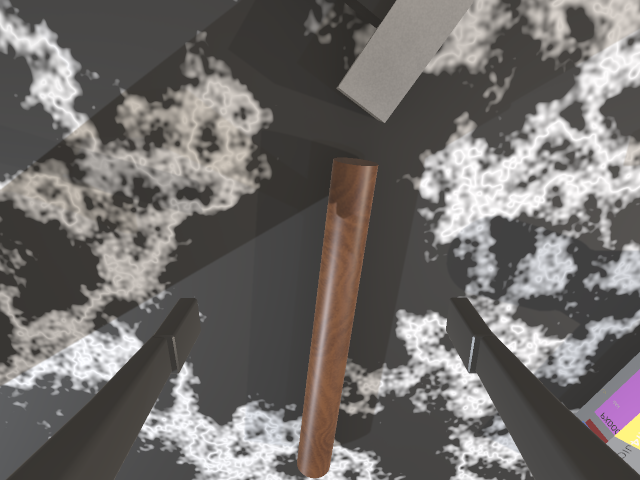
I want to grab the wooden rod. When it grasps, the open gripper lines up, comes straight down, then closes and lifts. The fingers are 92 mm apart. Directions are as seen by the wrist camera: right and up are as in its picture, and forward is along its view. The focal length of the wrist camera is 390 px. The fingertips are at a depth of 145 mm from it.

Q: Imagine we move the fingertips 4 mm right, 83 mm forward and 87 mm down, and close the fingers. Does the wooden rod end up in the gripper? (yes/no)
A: yes

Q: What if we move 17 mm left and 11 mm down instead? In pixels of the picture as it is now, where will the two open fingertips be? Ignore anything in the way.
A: (153, 345) and (401, 344)

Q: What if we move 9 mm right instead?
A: (222, 314) and (470, 314)

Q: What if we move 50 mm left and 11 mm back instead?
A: (44, 321) and (312, 320)

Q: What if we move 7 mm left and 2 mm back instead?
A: (179, 315) and (429, 315)

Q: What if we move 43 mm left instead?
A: (85, 314) and (332, 314)
